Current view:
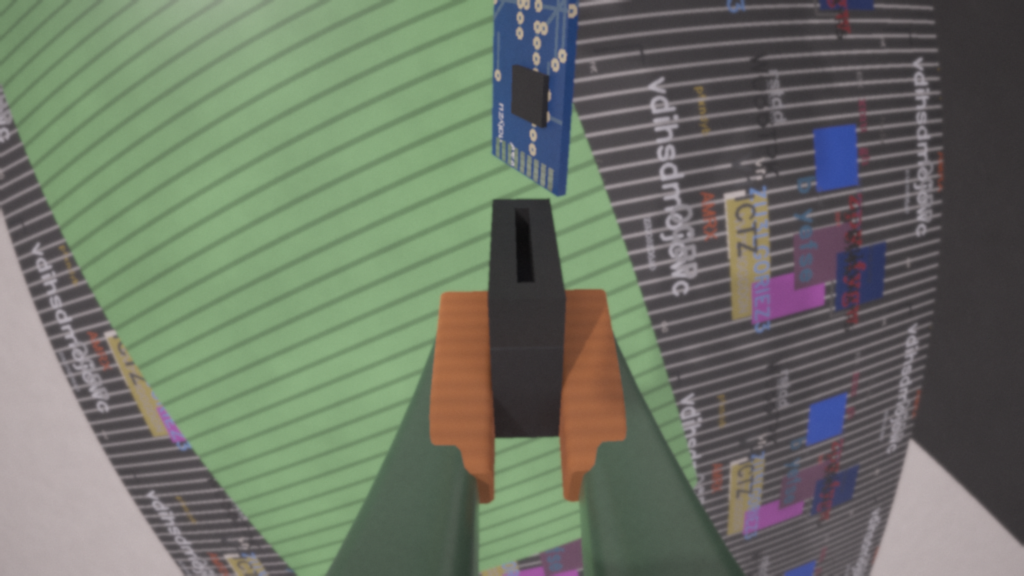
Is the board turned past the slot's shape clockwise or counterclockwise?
counterclockwise

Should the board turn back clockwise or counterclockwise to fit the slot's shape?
clockwise

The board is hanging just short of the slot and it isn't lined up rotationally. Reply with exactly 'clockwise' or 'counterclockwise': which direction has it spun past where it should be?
counterclockwise

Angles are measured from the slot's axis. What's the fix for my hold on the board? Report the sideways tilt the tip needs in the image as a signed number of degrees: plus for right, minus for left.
2.4°

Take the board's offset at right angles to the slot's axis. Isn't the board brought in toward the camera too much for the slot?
No
